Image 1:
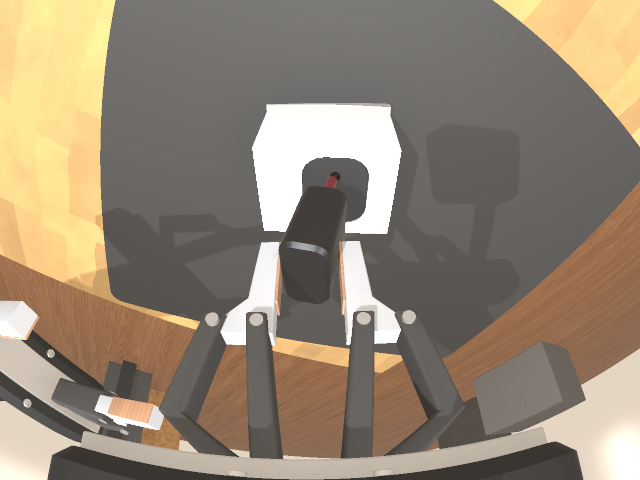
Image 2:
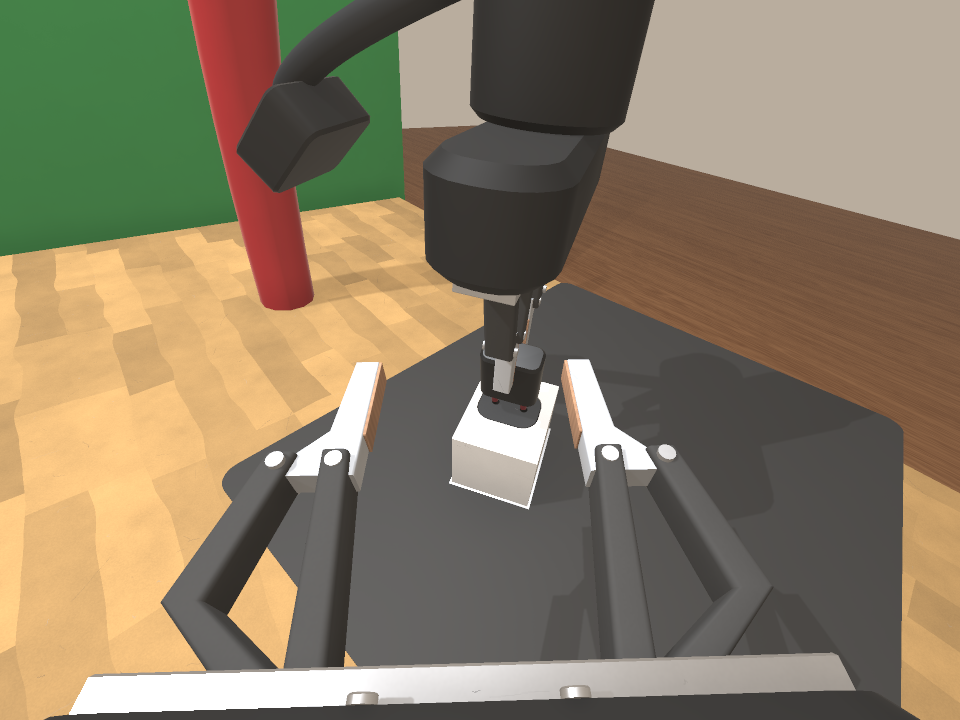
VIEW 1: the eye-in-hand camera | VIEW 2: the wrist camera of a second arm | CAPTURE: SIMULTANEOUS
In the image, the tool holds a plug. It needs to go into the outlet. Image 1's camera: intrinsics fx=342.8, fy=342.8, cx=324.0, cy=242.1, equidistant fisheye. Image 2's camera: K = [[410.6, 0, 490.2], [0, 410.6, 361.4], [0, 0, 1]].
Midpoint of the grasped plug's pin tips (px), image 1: [332, 195]
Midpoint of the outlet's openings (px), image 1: [334, 192]
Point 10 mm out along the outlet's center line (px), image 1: [334, 205]
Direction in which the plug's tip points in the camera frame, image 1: [0.22, -0.70, 0.68]
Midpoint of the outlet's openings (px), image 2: [509, 405]
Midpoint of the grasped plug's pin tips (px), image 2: [508, 403]
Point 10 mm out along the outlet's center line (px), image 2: [511, 394]
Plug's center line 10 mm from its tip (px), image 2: [509, 395]
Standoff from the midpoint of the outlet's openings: 2.9 mm
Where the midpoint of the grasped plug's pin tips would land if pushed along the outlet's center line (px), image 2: [508, 406]
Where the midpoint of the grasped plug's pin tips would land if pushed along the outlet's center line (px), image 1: [332, 191]
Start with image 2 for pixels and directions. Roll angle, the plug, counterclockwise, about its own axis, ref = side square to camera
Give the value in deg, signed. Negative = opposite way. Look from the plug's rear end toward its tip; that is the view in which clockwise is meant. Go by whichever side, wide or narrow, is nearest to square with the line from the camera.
-13
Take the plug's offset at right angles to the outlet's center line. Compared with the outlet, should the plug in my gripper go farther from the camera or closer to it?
It should go farther from the camera.
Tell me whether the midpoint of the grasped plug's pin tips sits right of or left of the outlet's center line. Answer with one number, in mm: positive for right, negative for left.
-0.6
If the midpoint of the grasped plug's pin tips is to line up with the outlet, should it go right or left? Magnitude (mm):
Right, 0.6 mm
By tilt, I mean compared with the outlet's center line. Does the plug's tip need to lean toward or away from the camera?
It needs to lean toward the camera.
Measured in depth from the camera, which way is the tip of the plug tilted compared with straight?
Away from the camera
